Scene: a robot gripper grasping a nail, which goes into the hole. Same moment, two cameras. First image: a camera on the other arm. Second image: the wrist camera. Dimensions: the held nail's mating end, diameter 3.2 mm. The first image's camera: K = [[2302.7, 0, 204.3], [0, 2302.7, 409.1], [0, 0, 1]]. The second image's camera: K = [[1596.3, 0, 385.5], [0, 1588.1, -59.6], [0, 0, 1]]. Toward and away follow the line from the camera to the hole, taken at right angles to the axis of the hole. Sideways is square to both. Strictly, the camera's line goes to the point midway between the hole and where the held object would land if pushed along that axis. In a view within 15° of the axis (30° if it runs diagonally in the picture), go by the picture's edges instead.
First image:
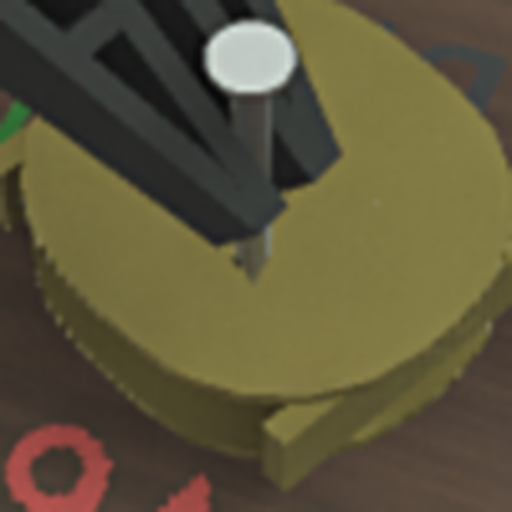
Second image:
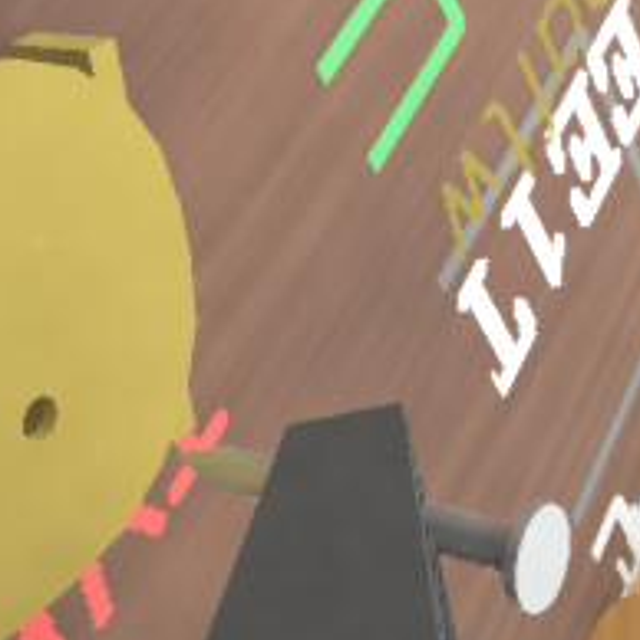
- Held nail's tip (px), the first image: (252, 281)
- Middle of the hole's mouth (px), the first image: (249, 255)
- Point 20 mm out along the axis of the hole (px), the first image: (247, 132)
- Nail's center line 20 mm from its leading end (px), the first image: (251, 155)
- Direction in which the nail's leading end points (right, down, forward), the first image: [0.02, 0.49, 0.87]
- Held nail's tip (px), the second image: (176, 454)
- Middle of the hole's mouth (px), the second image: (40, 418)
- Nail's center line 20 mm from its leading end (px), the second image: (381, 512)
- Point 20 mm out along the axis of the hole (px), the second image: (233, 474)
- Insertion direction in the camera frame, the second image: [-0.81, -0.02, 0.59]
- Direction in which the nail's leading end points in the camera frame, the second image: [-0.81, -0.02, 0.59]
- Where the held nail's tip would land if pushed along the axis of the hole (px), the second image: (107, 434)
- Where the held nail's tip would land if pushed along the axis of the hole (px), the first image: (253, 324)
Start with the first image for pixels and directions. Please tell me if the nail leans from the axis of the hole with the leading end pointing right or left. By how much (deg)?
0.0°
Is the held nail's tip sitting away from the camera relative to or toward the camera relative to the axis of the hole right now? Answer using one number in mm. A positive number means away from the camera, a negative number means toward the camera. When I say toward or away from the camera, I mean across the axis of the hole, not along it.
-8
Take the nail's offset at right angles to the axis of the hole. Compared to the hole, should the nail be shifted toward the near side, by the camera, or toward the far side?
Toward the far side, 8 mm.
